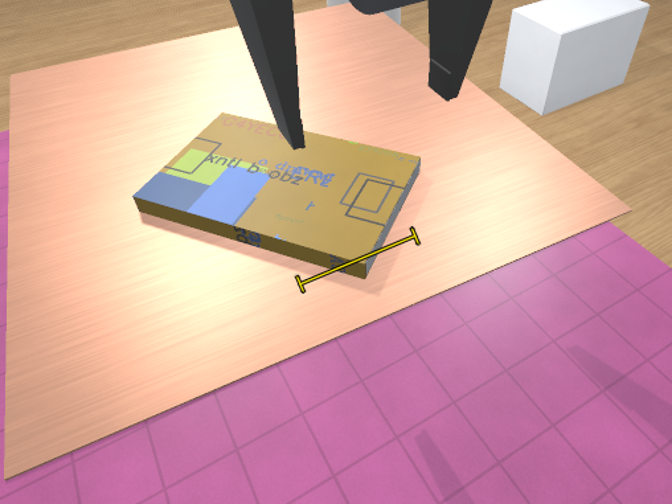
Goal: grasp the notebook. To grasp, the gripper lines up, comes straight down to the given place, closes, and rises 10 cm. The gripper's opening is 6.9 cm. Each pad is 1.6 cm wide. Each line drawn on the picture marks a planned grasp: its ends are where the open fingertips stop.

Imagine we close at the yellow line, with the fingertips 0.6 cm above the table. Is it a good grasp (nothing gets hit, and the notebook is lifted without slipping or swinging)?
No
